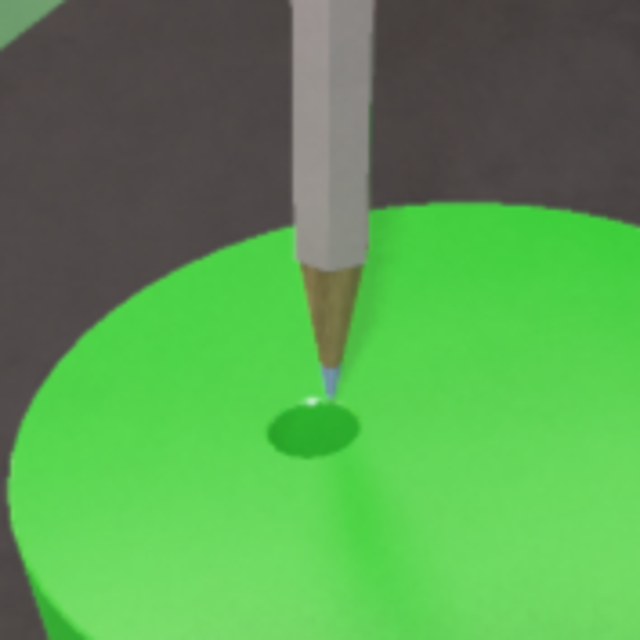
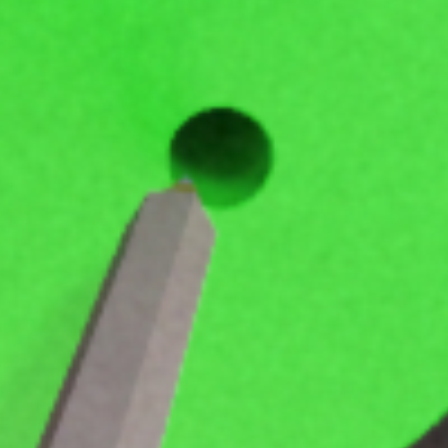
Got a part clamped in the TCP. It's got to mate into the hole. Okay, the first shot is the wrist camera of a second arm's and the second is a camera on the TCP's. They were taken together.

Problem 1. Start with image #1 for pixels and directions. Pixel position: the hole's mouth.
(313, 427)
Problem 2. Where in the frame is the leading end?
(330, 396)
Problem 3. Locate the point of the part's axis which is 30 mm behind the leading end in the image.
(332, 129)
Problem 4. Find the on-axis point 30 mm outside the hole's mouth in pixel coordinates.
(278, 170)
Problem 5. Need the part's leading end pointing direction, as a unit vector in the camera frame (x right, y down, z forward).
[0.00, 0.77, 0.64]
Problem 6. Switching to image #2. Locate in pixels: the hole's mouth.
(219, 158)
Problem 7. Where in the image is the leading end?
(186, 182)
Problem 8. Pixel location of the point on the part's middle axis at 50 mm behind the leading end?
(132, 344)
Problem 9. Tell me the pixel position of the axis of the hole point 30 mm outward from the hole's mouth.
(236, 248)
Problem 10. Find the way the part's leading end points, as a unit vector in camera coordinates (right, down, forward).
[0.22, -0.29, 0.93]
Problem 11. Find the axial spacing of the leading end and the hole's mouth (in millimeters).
1.7 mm
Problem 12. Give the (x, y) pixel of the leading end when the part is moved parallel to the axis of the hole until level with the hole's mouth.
(185, 177)
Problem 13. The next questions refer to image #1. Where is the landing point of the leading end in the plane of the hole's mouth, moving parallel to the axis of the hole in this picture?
(332, 409)
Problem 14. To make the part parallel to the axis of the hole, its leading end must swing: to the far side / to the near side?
Far side
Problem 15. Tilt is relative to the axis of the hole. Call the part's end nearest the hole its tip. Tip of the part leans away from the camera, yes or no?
No
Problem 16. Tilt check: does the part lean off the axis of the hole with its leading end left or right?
Left
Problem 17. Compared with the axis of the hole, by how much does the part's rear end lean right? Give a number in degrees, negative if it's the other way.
+6
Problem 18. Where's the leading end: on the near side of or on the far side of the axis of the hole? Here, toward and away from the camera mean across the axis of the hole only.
Far side
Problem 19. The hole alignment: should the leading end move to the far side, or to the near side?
Near side
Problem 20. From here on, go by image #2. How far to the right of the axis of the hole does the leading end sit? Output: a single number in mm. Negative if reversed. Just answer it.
-3.0
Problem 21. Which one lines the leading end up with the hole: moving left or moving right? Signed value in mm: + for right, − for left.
+3.0
